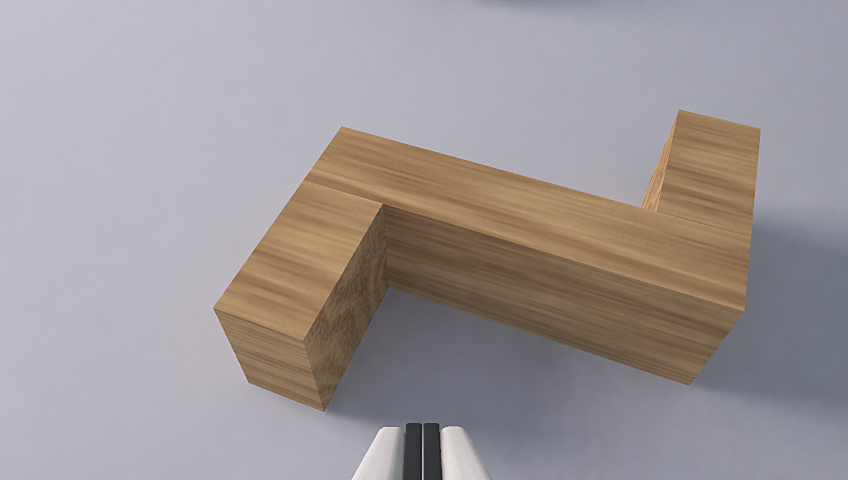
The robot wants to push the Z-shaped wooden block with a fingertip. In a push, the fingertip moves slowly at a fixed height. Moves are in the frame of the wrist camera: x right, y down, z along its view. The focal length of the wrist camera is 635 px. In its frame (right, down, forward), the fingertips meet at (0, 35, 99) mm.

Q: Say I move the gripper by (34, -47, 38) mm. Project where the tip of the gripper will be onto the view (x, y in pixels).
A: (582, 180)

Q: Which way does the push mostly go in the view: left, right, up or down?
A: up

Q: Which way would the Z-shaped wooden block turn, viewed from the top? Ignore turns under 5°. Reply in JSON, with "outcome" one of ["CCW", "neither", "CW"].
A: {"outcome": "CCW"}
